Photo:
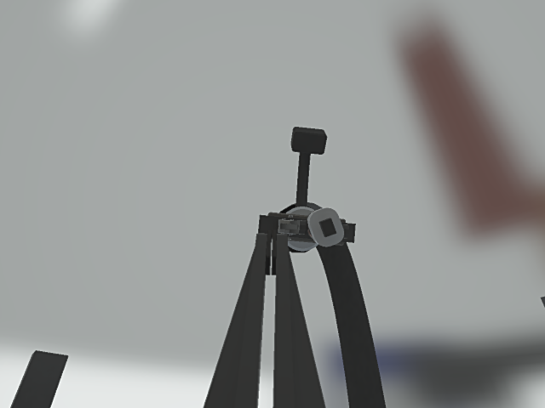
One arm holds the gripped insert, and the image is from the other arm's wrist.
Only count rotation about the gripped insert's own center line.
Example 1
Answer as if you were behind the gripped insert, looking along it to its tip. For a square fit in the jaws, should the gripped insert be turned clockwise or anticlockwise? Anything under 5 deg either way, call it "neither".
Anticlockwise

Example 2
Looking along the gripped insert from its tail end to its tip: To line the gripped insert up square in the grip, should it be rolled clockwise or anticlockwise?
Anticlockwise

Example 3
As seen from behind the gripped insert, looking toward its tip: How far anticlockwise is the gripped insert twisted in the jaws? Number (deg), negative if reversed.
-25
